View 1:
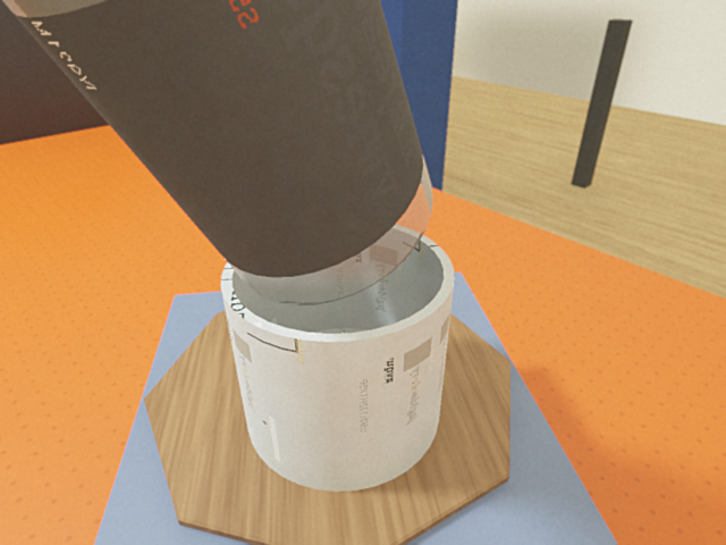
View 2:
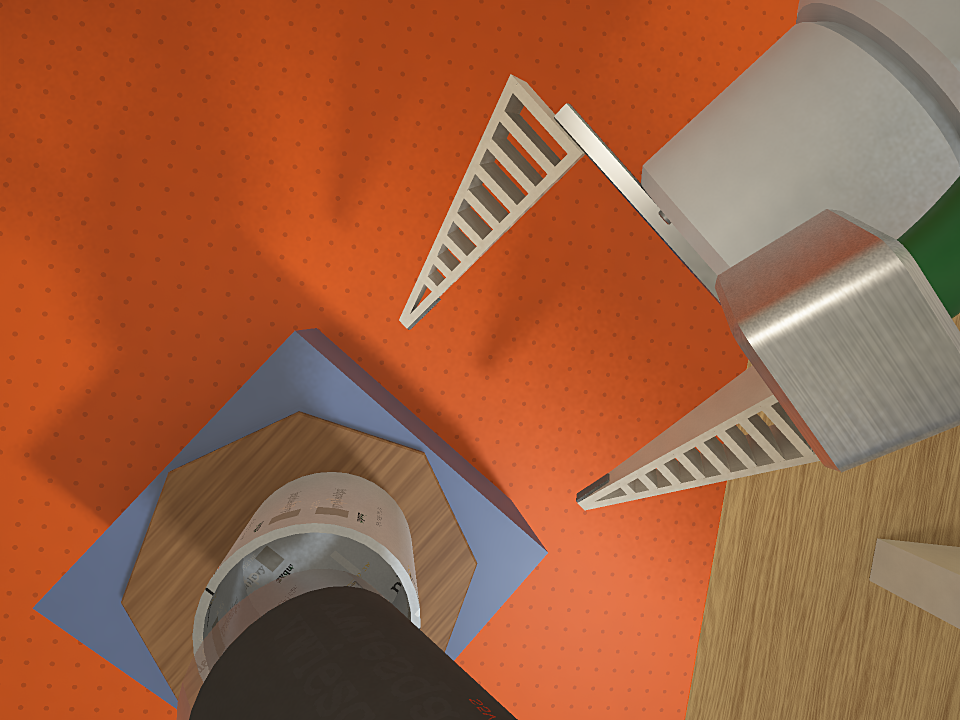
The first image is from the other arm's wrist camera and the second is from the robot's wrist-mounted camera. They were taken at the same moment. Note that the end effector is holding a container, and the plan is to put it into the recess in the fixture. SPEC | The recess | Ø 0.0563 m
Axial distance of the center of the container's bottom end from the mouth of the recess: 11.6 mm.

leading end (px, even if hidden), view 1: [331, 221]
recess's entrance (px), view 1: [338, 267]
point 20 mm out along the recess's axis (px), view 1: [336, 198]
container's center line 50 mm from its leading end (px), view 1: [238, 46]
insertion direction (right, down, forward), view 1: [0.00, 0.85, 0.53]
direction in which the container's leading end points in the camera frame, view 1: [0.30, 0.58, 0.76]
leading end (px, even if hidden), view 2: [294, 671]
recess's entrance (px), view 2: [310, 630]
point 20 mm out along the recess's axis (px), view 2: [299, 675]
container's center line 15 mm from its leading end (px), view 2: [315, 705]
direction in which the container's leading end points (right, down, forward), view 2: [-0.59, -0.07, 0.80]
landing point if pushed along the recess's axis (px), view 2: [301, 646]
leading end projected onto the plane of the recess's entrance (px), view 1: [333, 258]

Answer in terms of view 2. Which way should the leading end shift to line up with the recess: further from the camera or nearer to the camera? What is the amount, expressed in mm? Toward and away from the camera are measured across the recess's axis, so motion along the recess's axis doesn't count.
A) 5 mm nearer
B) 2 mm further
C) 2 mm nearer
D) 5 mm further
A

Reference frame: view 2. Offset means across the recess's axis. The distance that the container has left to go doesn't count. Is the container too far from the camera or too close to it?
Too far from the camera, by 5 mm.
